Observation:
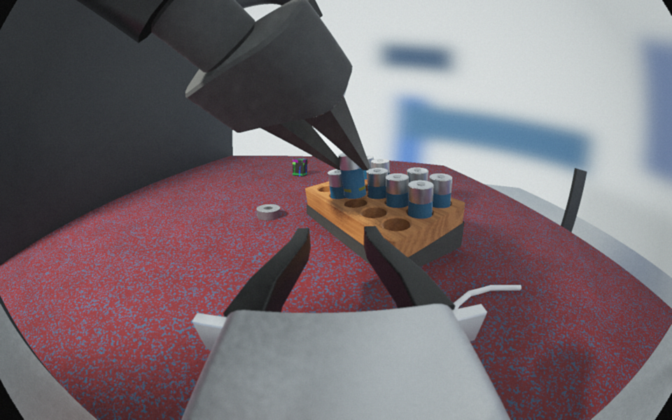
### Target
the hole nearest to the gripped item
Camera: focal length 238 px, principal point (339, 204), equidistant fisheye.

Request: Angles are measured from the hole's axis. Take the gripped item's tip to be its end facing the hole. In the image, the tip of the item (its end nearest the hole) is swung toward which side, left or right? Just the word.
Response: right
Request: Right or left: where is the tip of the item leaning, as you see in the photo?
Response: right
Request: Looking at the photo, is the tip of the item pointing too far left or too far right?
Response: It's pointing too far right.
